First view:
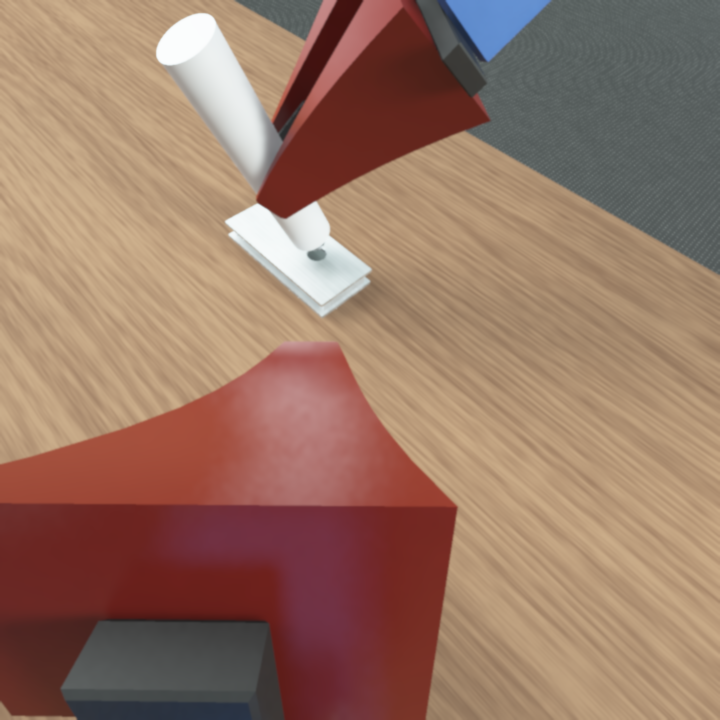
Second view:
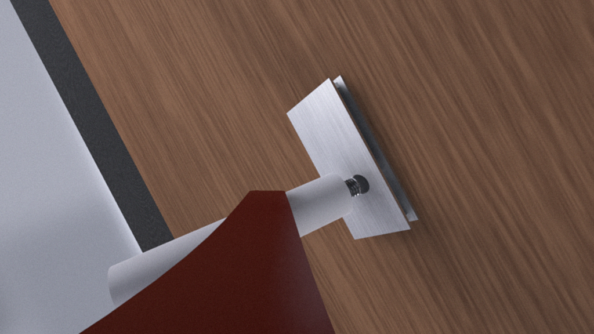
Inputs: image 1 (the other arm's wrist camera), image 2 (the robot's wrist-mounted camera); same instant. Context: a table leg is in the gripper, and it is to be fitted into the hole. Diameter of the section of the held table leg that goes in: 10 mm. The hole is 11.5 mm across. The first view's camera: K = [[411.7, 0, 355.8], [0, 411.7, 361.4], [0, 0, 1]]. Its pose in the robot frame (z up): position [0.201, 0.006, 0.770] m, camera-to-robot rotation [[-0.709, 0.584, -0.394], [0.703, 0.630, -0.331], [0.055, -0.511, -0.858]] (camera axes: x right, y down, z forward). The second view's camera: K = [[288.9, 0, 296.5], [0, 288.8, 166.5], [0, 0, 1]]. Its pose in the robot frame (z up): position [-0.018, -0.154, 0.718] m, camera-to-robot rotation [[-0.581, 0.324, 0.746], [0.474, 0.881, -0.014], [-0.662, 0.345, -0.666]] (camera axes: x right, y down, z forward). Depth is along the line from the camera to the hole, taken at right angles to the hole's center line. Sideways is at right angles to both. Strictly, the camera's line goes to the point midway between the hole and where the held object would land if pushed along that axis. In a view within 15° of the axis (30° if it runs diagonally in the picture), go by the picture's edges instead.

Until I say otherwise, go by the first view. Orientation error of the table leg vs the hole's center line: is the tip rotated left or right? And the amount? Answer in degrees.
Right, 21°

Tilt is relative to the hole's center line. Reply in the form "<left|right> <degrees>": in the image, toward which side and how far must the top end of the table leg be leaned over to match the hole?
right 21

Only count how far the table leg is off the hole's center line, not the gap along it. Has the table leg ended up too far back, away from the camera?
Yes

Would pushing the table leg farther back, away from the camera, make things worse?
Yes

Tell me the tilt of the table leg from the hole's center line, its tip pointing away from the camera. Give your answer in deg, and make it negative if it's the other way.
10

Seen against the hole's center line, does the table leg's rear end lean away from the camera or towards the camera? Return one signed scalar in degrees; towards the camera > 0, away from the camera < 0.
10

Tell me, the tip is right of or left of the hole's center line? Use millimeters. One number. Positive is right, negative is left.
1

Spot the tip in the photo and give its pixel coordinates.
(317, 243)

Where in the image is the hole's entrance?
(316, 253)

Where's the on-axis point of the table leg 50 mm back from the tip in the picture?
(277, 182)

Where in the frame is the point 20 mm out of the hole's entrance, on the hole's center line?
(315, 226)

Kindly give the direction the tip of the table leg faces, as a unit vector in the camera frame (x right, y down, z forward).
[0.29, 0.32, 0.90]

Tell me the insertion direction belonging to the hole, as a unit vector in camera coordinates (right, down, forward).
[-0.06, 0.51, 0.86]

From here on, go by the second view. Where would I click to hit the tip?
(355, 186)

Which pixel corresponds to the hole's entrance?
(359, 184)

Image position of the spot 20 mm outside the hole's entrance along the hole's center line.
(339, 199)

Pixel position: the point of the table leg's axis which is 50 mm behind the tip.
(270, 224)

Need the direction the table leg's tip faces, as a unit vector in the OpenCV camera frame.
[0.88, -0.35, 0.34]

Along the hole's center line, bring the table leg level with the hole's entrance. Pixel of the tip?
(360, 182)

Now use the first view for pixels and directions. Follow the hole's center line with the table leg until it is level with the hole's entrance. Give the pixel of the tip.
(317, 251)

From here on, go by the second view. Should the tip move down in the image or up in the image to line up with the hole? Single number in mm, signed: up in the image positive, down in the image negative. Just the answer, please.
-1

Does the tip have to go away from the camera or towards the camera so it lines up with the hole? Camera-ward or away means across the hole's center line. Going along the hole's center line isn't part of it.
Away
